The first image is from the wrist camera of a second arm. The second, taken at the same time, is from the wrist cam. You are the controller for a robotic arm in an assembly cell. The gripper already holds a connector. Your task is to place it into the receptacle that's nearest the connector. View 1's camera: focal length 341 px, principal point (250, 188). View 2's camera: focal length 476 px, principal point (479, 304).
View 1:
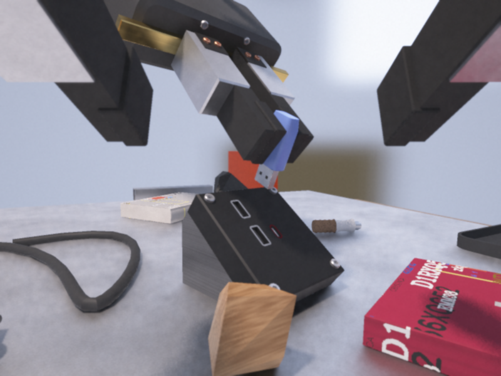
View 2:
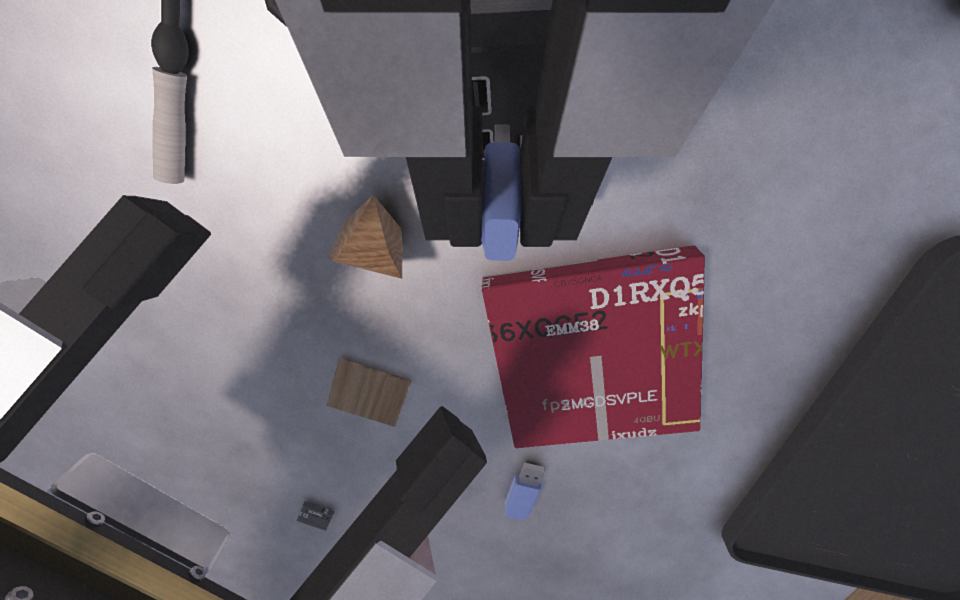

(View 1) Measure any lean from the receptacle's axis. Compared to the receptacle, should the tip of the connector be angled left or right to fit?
Left.

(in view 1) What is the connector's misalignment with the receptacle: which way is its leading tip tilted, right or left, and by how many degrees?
Right, 12 degrees

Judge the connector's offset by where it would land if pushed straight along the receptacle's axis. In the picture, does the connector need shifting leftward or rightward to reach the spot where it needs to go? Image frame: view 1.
It needs shifting leftward.

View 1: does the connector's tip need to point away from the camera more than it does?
yes

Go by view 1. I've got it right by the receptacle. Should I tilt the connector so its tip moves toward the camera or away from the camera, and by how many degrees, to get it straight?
Tip away from the camera, 9°

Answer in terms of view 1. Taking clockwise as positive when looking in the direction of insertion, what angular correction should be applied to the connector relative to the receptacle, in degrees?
-4°

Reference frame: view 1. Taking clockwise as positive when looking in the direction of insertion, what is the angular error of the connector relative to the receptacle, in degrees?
4°

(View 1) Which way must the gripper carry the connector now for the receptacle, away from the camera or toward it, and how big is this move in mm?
Toward the camera, 5.9 mm.

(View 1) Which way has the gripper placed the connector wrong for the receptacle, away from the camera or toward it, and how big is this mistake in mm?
Away from the camera, 5.9 mm.

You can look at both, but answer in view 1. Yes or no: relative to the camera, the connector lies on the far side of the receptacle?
Yes
